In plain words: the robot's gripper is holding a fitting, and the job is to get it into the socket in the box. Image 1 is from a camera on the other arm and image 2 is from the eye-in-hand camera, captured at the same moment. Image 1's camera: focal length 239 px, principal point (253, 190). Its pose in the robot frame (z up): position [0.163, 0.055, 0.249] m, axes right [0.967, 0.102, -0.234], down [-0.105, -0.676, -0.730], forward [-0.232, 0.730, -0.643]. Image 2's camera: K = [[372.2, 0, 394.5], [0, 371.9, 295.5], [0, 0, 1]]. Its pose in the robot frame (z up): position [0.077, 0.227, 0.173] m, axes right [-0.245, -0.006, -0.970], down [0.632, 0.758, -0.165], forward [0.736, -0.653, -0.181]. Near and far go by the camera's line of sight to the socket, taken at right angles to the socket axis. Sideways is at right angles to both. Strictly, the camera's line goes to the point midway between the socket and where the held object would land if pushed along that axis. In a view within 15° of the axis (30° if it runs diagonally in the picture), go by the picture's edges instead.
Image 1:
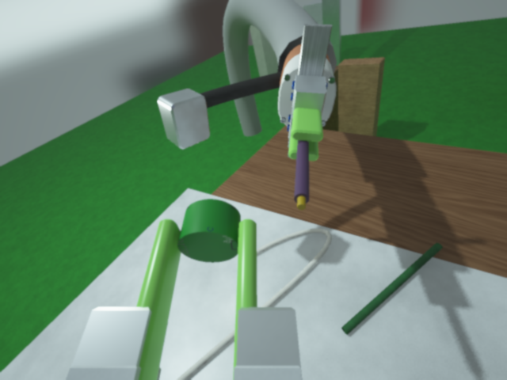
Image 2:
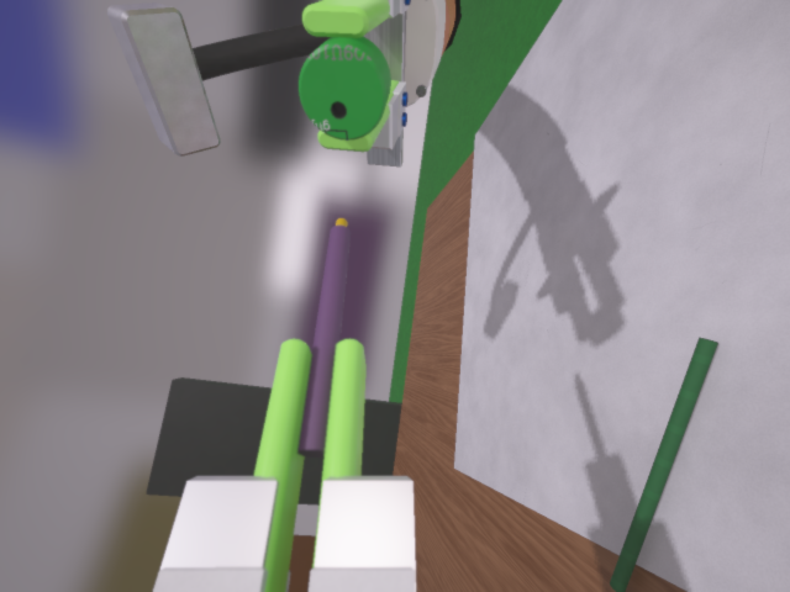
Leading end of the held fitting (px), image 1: (301, 207)
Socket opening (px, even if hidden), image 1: (221, 213)
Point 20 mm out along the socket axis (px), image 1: (225, 181)
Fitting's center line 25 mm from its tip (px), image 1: (302, 172)
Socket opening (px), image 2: (338, 110)
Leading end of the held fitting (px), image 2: (341, 222)
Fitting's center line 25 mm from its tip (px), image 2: (334, 279)
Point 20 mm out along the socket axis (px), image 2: (322, 137)
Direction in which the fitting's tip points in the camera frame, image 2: [0.00, -0.80, 0.60]
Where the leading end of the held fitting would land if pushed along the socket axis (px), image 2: (343, 218)
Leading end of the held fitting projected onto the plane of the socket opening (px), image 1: (302, 211)

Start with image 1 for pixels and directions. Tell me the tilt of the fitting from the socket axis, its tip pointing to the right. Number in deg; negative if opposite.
-9

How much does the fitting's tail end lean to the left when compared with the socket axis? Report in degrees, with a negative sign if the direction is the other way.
-9

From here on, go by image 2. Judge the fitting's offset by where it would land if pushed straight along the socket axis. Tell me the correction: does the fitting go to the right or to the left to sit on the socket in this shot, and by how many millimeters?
To the left, 13.6 millimeters
